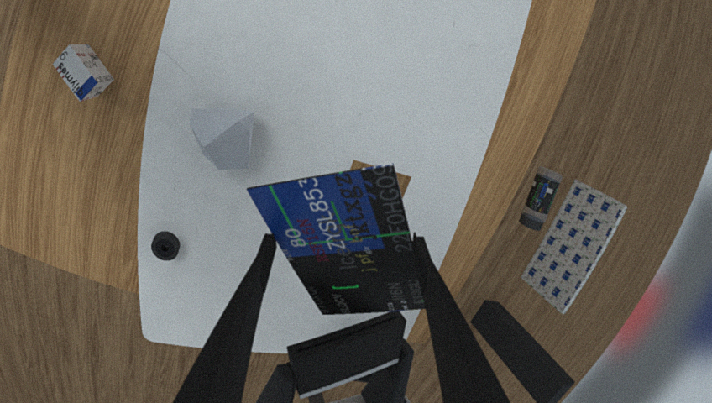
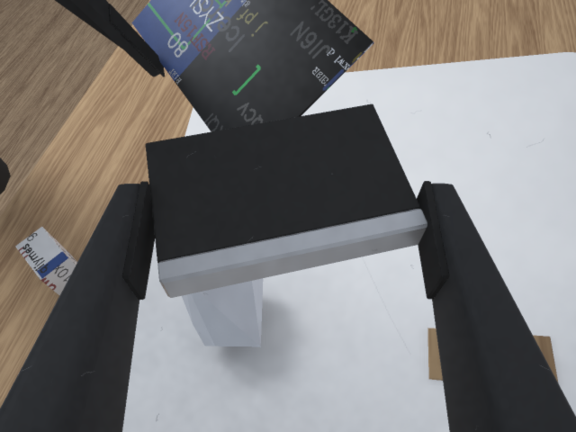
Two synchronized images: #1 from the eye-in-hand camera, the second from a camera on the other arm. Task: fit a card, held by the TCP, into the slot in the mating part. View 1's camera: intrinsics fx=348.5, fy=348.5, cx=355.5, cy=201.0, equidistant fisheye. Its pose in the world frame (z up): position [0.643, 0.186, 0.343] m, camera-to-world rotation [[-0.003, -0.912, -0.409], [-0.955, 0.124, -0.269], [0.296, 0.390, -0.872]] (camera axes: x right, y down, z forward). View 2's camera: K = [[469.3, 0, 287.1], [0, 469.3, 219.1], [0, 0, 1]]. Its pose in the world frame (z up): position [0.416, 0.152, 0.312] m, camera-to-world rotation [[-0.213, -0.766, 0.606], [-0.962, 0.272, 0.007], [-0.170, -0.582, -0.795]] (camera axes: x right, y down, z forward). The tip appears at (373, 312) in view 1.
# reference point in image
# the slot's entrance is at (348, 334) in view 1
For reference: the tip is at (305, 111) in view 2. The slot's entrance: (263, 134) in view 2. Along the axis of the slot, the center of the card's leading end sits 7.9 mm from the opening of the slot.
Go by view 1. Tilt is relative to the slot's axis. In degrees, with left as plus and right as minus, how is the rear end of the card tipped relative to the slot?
+16°
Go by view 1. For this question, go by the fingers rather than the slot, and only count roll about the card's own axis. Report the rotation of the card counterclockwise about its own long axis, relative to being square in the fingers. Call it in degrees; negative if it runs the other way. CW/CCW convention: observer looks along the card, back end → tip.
-7
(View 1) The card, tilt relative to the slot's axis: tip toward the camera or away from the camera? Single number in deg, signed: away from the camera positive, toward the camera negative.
+10
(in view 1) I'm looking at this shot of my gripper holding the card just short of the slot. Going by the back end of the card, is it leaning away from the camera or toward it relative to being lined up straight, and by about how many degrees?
Toward the camera, 10°
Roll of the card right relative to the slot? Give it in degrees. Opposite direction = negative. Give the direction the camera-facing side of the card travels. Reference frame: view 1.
-33
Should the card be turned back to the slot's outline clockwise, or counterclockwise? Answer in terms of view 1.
counterclockwise
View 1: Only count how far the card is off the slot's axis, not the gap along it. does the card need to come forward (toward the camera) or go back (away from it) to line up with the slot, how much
forward, 9 mm
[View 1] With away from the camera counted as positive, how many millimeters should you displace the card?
-9 mm
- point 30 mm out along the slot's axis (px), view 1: (350, 293)
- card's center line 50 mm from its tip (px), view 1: (344, 247)
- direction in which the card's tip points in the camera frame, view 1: [0.26, 0.74, 0.61]
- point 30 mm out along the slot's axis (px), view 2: (243, 63)
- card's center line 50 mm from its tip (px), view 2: (224, 20)
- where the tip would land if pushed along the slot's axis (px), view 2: (312, 131)
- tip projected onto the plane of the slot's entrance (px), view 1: (372, 322)
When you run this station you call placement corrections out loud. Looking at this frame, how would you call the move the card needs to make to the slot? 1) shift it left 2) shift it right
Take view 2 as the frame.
1
